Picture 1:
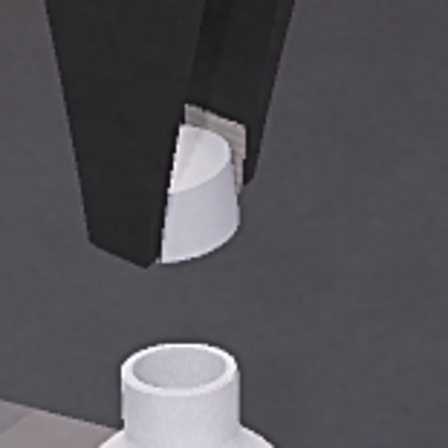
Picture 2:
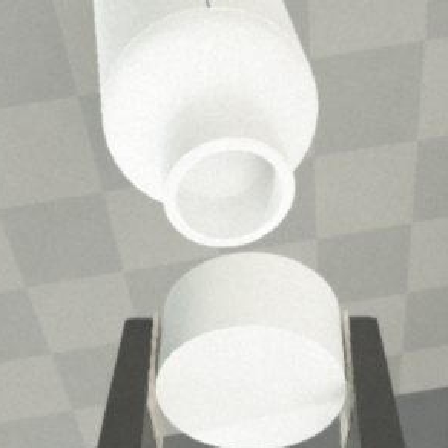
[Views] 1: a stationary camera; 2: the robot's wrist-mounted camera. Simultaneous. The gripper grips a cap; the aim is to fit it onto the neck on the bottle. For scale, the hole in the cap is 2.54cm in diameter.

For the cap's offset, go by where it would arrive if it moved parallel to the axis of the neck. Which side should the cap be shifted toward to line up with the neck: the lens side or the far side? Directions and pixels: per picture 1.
the far side
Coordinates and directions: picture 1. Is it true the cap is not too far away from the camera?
Yes
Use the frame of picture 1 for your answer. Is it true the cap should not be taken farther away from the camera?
No
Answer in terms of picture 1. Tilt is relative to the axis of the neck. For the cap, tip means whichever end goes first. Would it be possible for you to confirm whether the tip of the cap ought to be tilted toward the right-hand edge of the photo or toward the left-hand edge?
It ought to be tilted toward the left-hand edge.
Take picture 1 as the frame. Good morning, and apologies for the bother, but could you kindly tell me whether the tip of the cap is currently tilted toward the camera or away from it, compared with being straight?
Away
